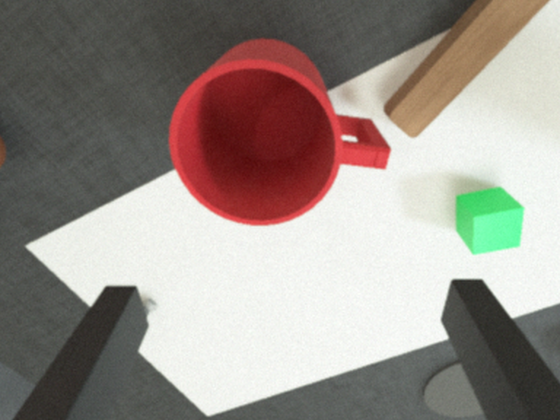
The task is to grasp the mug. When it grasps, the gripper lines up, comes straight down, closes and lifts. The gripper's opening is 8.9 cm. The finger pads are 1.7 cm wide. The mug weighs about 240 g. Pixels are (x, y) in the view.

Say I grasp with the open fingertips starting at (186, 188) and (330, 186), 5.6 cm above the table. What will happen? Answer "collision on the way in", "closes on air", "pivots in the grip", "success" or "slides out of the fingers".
slides out of the fingers
